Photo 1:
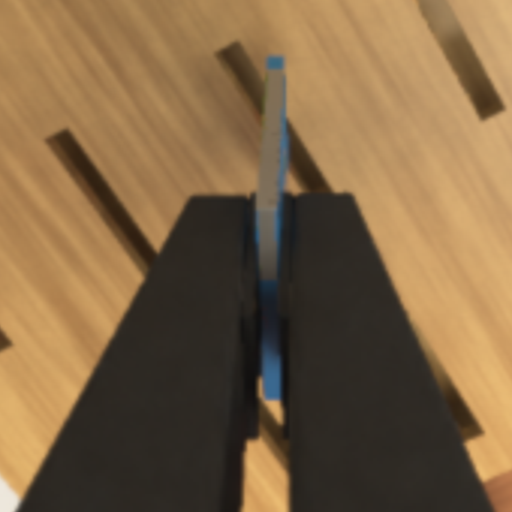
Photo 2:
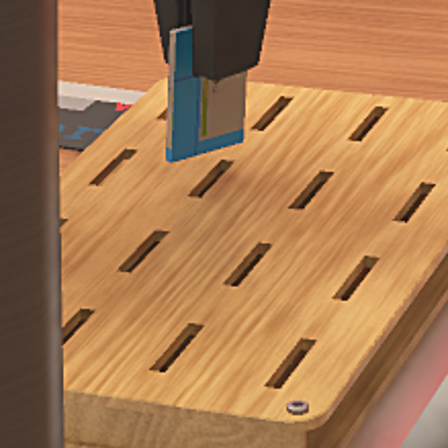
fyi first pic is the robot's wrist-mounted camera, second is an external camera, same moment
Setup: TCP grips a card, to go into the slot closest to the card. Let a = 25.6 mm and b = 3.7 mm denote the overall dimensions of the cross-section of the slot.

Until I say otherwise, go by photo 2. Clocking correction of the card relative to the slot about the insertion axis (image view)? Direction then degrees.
CCW 28 deg
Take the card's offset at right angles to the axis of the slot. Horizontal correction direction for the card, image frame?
right
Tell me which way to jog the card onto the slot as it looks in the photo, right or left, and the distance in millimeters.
Right, 1.6 millimeters
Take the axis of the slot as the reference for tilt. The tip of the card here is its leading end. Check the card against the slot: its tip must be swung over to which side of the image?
Right
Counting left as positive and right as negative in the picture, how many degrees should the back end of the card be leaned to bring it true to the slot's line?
2°
